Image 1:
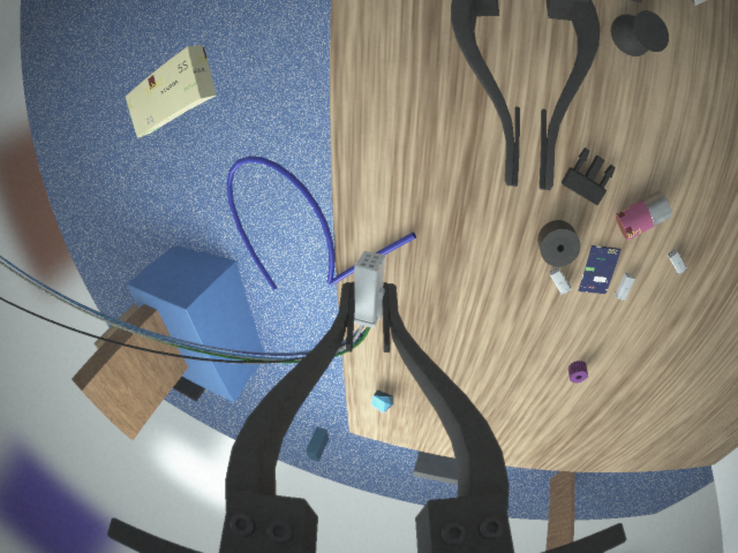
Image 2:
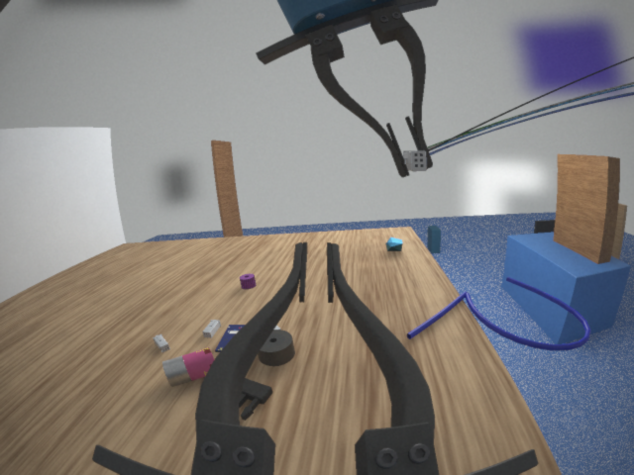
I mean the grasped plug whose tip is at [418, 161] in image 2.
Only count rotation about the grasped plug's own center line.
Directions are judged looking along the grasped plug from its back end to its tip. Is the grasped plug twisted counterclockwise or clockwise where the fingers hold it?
Counterclockwise
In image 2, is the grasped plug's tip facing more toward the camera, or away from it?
Toward
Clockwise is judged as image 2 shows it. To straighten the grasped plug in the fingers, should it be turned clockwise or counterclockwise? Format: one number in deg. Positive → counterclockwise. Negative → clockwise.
17
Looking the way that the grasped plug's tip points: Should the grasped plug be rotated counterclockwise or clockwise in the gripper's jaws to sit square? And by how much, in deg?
Clockwise, 17°
